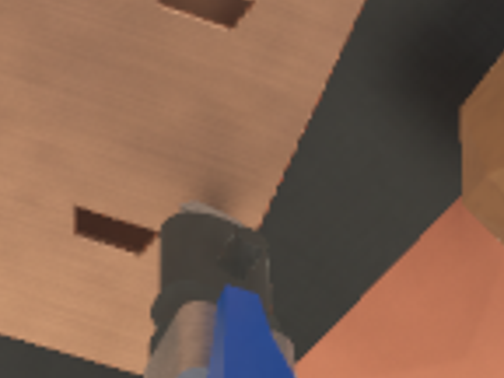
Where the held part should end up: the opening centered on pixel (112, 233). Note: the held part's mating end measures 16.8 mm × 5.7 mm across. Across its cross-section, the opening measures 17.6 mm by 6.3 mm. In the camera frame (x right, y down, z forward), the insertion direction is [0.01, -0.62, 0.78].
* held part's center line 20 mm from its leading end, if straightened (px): (215, 269)
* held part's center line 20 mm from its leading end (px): (215, 269)
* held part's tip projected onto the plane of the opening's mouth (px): (213, 211)
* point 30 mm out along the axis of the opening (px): (99, 319)
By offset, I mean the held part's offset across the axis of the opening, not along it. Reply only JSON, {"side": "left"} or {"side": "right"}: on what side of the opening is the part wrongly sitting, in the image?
{"side": "right"}
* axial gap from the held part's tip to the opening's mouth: 1.8 mm
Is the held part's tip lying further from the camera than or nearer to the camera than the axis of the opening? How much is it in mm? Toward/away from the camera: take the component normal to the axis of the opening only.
6.3 mm nearer
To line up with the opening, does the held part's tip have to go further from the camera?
yes
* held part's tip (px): (213, 215)
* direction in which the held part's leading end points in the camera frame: [0.01, -0.62, 0.78]
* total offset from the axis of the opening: 20.5 mm
